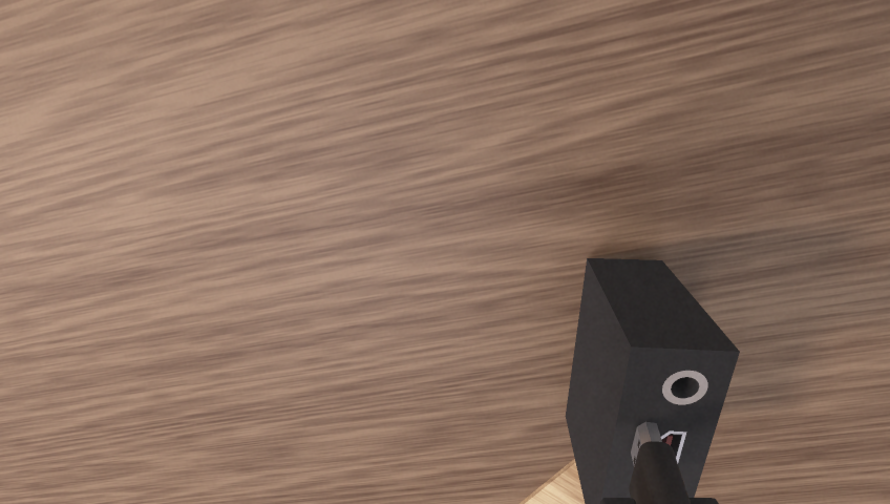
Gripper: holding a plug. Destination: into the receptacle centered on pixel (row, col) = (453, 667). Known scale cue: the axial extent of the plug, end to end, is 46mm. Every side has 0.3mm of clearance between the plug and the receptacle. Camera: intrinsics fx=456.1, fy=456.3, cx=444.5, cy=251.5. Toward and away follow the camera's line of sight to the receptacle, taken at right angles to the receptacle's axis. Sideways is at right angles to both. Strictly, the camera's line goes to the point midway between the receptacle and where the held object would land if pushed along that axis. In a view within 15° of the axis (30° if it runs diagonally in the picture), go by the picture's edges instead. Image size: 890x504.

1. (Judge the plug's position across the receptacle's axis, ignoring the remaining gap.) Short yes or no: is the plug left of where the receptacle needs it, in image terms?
Yes
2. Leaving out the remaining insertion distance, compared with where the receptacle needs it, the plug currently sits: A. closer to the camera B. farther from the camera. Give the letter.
A
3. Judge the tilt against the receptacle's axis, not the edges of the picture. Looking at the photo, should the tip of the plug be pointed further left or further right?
It should be pointed further left.
